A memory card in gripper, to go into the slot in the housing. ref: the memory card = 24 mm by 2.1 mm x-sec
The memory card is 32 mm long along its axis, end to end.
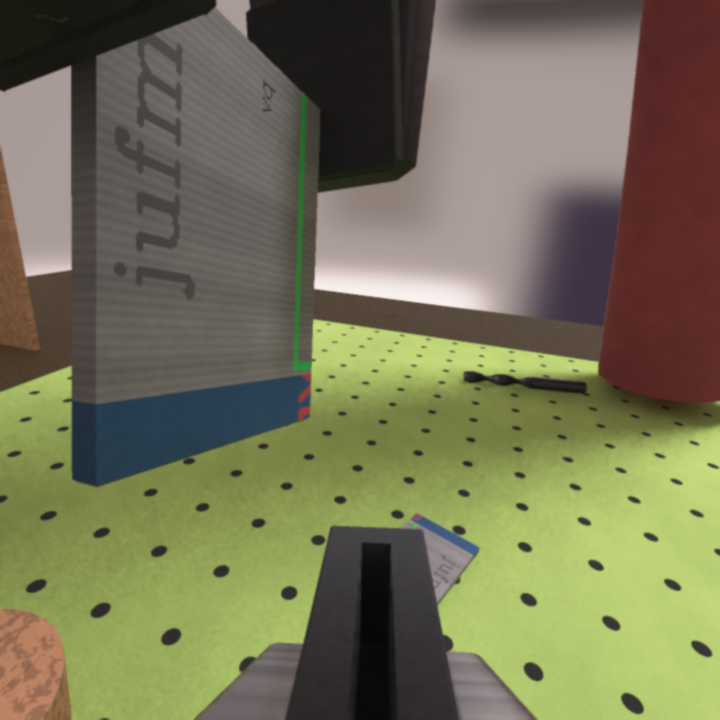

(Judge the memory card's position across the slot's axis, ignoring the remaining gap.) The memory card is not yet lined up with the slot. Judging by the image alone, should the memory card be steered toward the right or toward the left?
Toward the right
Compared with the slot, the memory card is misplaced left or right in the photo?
Left
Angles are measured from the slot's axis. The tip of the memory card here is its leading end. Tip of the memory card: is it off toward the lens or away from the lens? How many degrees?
Toward the lens, 2°
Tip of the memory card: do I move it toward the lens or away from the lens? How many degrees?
Away from the lens, 2°
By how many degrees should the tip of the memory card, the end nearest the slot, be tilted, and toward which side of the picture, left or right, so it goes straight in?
2° to the right
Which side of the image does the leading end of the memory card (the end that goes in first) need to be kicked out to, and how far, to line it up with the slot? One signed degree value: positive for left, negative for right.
-2°
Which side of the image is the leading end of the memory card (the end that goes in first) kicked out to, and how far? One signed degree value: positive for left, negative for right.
2°
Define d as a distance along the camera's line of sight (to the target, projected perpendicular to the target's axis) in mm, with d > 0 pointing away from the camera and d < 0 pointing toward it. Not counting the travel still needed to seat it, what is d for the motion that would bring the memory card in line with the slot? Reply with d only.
-2
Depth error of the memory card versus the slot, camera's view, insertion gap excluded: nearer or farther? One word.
farther
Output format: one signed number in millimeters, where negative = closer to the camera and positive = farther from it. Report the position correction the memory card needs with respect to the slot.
-2
